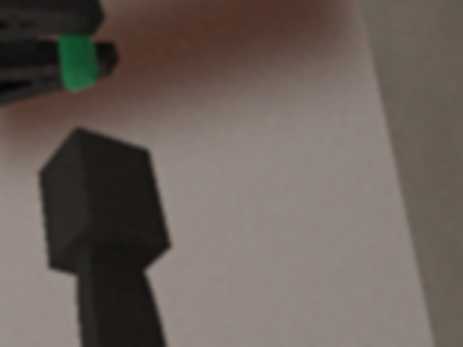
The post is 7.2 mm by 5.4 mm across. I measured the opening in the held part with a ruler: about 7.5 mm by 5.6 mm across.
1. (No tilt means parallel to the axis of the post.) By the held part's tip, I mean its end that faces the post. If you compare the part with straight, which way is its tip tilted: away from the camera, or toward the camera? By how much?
Toward the camera, 6 degrees

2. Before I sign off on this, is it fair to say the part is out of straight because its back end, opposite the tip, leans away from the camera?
Yes

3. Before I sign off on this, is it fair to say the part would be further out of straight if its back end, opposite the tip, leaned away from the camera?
Yes

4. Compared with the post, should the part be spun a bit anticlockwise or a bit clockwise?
anticlockwise

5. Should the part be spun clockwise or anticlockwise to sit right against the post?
anticlockwise

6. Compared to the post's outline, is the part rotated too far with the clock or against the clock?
with
